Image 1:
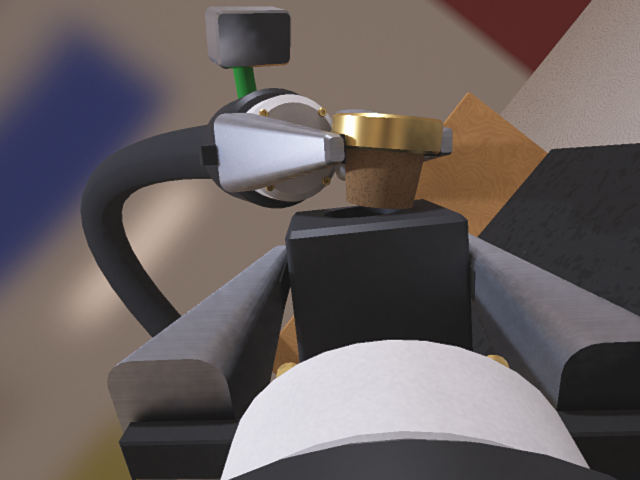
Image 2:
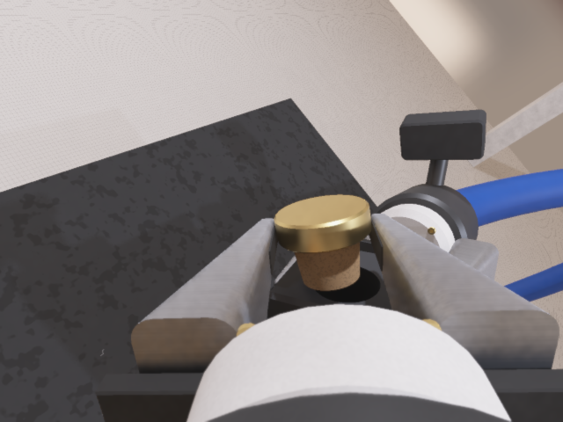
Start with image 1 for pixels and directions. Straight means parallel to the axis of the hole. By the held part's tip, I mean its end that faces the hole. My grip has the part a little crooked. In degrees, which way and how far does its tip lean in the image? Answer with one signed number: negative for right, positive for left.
10°

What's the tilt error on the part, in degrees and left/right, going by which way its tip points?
10° left

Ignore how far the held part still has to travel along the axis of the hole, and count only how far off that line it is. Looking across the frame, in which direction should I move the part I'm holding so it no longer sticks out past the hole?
To the left.

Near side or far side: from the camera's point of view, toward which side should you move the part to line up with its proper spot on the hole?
Near side

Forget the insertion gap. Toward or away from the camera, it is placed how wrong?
Too far away from the camera
